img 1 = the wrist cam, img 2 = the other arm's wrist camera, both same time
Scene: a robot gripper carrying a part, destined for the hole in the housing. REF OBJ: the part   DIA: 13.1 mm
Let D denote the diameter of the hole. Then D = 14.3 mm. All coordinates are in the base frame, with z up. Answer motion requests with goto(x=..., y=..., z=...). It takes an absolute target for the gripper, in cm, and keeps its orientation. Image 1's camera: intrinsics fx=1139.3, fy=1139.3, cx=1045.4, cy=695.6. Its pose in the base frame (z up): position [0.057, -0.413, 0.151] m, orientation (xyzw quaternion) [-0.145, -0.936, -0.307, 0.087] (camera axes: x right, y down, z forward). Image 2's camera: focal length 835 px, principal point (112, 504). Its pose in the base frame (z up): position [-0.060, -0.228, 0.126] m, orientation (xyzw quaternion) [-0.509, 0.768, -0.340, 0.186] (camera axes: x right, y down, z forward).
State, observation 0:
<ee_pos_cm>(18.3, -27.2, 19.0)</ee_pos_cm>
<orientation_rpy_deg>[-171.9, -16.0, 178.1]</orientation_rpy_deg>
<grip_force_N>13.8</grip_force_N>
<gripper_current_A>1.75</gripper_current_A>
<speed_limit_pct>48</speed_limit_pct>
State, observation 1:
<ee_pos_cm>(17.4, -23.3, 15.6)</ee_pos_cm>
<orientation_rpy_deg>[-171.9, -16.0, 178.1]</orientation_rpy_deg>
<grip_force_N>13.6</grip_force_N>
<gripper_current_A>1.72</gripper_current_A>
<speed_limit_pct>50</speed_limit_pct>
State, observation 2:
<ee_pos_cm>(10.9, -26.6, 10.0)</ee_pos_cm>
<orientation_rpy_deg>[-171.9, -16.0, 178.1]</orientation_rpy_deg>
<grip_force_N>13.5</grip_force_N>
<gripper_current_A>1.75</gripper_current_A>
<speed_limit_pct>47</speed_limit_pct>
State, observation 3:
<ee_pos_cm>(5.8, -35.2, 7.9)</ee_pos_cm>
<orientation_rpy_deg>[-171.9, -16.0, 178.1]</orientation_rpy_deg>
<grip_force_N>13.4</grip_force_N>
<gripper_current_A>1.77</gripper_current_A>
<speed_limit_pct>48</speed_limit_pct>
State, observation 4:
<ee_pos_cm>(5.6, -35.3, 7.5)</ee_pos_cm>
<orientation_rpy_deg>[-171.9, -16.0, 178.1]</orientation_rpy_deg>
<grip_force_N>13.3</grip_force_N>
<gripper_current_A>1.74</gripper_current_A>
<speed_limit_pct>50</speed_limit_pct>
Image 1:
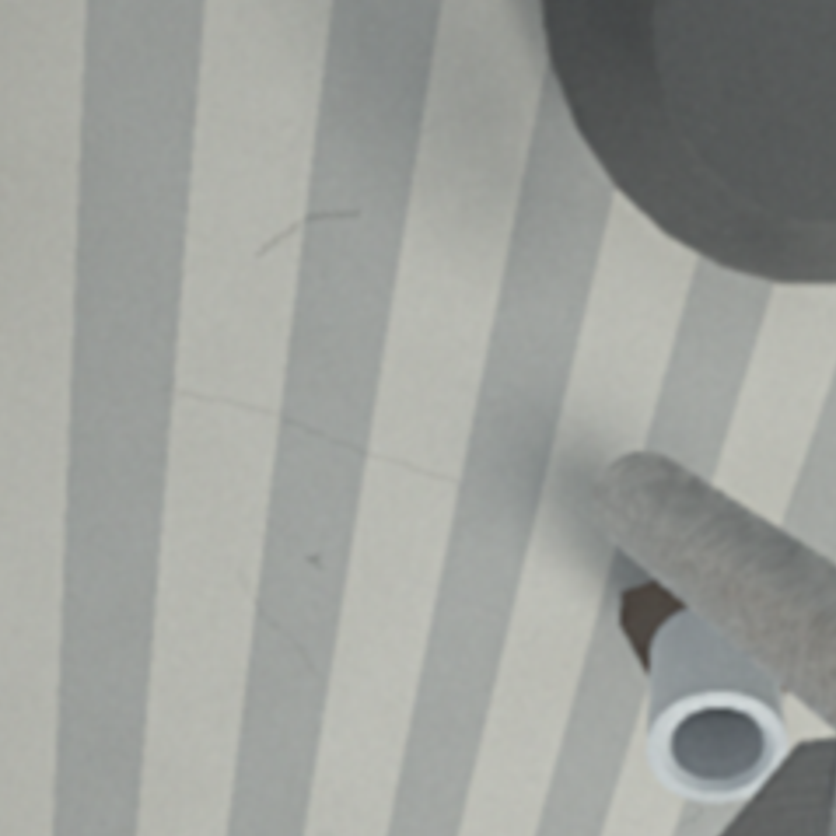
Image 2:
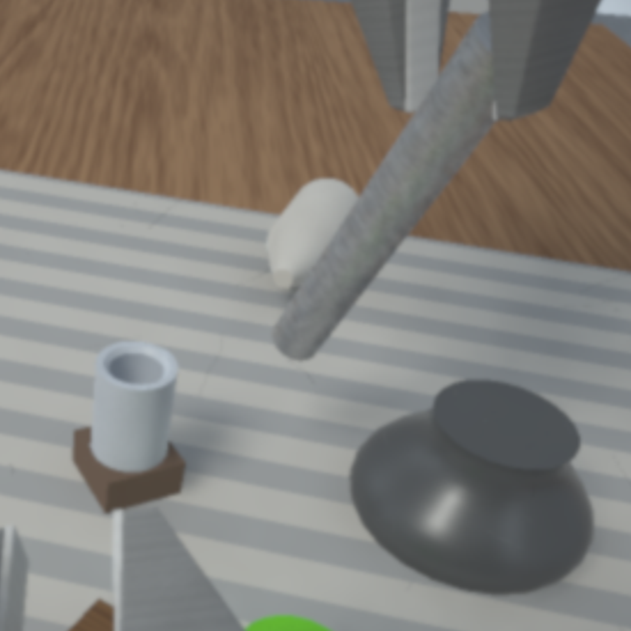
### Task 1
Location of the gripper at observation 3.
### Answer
(5.8, -35.2, 7.9)
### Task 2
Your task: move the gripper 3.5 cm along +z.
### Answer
goto(x=5.6, y=-35.3, z=11.0)
